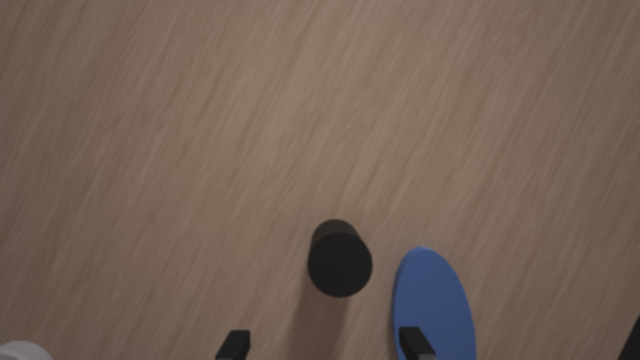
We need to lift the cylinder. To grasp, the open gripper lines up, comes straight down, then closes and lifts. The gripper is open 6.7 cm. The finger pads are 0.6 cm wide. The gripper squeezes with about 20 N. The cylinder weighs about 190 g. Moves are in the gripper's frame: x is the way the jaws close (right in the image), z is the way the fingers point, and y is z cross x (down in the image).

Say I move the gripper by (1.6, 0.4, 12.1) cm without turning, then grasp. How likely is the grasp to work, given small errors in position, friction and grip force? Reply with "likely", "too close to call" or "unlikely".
likely
